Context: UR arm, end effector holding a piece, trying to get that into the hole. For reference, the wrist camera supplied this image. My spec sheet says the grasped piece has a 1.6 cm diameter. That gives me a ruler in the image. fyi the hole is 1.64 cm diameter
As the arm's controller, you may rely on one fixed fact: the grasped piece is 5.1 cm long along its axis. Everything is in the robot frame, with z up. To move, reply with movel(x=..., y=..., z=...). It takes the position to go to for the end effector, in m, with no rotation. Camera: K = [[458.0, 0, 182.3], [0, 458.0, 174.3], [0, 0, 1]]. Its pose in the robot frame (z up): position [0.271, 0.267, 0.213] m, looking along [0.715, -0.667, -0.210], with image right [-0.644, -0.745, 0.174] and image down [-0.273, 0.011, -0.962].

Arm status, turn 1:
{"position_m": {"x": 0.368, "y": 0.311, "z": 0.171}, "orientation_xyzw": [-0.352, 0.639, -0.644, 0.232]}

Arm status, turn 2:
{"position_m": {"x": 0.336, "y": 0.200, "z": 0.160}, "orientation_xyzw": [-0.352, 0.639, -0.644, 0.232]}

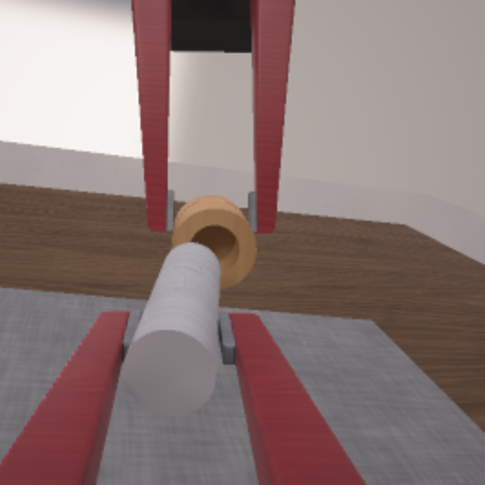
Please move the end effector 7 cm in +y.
movel(x=0.336, y=0.270, z=0.160)
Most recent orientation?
[-0.352, 0.639, -0.644, 0.232]
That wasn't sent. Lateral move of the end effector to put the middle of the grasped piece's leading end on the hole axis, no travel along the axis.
movel(x=0.331, y=0.194, z=0.161)
